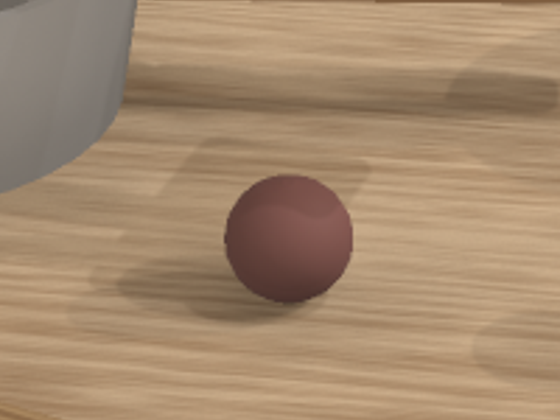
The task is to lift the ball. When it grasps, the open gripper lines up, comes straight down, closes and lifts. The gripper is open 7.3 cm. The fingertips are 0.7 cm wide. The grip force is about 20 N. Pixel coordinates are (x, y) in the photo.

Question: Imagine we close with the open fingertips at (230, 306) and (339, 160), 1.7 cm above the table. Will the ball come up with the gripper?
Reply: Yes.
